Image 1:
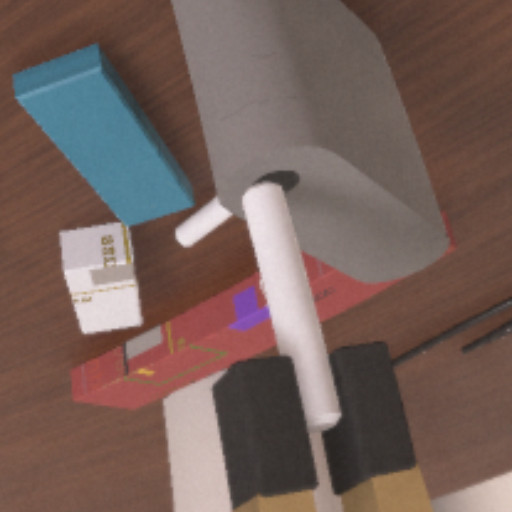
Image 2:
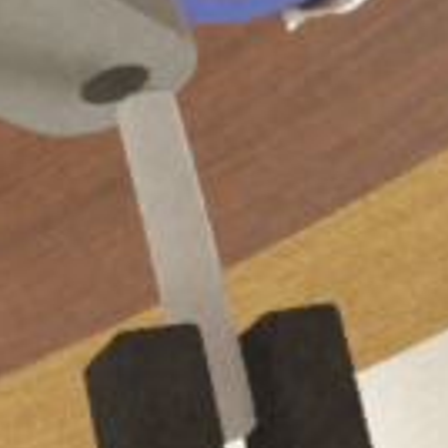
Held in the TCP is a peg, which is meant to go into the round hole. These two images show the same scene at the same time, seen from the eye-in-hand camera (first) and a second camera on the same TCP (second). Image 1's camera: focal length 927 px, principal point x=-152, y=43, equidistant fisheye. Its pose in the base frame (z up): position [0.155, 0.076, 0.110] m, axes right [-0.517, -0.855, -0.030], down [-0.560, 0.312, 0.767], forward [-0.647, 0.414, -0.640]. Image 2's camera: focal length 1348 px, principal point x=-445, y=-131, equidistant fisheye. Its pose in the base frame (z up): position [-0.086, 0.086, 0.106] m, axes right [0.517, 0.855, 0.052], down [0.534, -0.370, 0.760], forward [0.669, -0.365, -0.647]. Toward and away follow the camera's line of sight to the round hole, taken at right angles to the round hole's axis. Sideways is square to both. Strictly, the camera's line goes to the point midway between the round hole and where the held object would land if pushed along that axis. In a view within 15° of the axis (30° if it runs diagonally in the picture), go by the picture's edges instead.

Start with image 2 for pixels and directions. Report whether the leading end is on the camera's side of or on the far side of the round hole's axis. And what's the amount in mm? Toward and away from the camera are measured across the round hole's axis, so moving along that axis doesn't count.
2.2 mm to the far side
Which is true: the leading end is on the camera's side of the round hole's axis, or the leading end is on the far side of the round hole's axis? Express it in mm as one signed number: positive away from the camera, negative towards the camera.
2.2
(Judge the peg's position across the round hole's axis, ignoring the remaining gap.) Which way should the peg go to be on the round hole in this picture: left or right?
left
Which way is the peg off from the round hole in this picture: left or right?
right
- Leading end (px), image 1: x=260, y=189
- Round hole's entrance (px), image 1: x=275, y=184
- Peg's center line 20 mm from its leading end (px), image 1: x=295, y=320
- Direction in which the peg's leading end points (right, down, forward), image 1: [-0.01, -0.76, 0.64]
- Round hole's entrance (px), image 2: x=115, y=85
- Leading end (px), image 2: x=143, y=98
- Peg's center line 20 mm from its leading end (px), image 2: x=191, y=285
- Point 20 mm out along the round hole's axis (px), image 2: x=170, y=271
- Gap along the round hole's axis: 1.4 mm
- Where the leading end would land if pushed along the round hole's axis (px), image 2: x=139, y=86
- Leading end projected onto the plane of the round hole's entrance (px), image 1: x=258, y=181
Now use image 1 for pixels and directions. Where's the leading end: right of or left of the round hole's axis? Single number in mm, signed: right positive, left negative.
-2.3
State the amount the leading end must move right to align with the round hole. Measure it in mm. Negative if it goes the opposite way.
2.3
